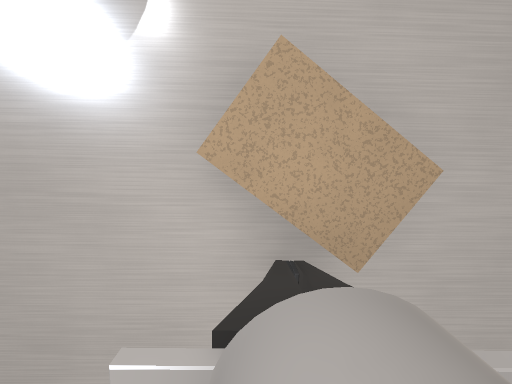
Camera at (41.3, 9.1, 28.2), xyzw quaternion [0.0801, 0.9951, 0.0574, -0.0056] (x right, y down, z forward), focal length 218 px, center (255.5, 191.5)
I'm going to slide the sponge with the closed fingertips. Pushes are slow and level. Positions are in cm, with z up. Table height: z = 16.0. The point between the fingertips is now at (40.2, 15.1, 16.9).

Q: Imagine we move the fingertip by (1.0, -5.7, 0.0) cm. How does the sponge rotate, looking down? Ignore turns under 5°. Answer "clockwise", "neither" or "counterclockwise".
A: clockwise
